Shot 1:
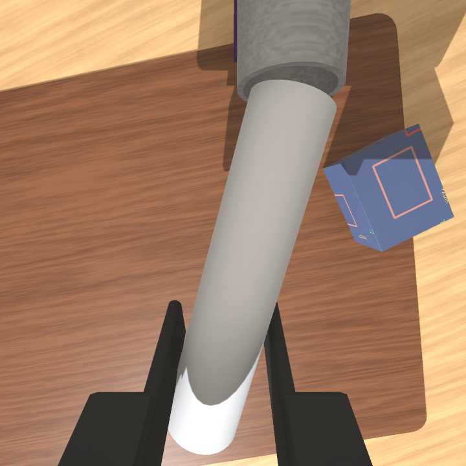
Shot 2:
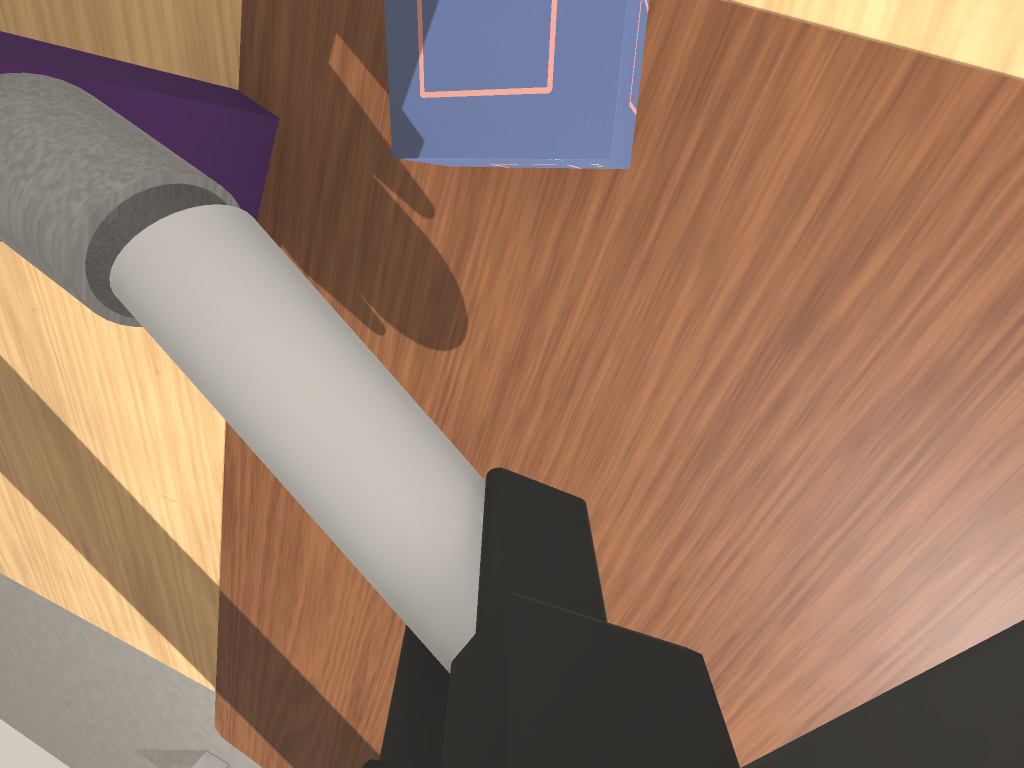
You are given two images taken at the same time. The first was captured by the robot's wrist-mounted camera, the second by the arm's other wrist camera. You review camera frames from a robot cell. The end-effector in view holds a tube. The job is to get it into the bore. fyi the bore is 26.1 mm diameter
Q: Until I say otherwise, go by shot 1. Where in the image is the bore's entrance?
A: [288, 89]

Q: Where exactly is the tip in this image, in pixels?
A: [291, 103]

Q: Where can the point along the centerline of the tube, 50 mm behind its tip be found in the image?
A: [245, 265]

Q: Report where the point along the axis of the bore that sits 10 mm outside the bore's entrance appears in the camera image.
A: [287, 126]

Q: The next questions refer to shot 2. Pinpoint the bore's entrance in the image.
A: [171, 255]

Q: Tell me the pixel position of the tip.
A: [192, 259]

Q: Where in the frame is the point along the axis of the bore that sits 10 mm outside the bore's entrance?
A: [214, 287]

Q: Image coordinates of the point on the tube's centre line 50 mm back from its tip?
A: [383, 476]

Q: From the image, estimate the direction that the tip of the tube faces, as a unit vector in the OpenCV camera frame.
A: [-0.66, -0.75, -0.01]

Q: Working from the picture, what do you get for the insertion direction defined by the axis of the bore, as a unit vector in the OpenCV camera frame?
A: [-0.81, -0.57, 0.11]

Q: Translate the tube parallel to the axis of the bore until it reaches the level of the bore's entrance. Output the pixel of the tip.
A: [177, 248]

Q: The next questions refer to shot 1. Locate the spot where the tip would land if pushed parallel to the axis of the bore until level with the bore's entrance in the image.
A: [292, 90]

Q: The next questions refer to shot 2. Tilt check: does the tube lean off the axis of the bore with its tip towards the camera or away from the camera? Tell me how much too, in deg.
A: towards, 9°

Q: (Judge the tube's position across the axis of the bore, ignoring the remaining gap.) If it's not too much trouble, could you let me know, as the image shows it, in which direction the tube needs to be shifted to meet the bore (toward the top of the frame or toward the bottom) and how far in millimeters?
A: Toward the bottom of the frame, 1.5 mm

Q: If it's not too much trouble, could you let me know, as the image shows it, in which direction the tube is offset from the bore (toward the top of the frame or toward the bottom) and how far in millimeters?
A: Toward the top of the frame, 1.5 mm

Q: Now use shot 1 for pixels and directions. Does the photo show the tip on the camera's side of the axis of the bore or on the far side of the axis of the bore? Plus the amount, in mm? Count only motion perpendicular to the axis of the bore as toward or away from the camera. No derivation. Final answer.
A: far side, 1.1 mm

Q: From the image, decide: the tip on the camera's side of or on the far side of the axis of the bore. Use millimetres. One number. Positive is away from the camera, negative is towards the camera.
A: 1.1
